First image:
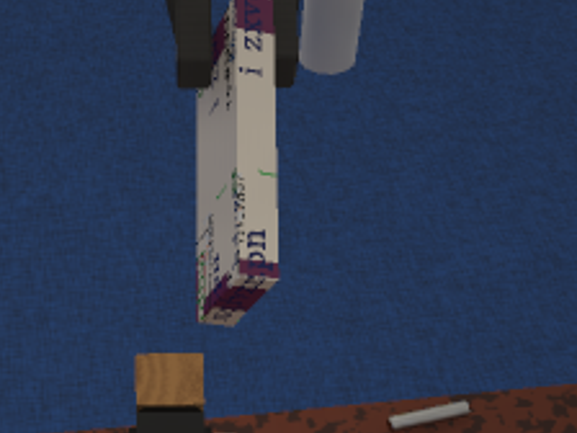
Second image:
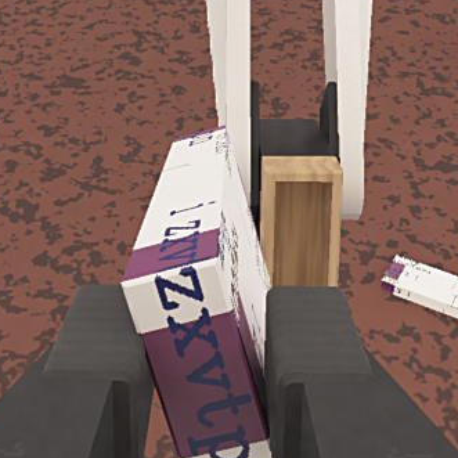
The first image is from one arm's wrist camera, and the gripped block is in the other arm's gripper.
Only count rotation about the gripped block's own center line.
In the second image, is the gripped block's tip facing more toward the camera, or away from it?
Away

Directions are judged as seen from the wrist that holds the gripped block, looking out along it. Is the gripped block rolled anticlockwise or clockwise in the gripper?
Anticlockwise

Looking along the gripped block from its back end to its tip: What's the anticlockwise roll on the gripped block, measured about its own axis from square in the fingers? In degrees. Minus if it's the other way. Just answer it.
16.0

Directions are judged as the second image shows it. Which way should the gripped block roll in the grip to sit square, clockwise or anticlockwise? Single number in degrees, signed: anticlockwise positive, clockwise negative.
-16.0
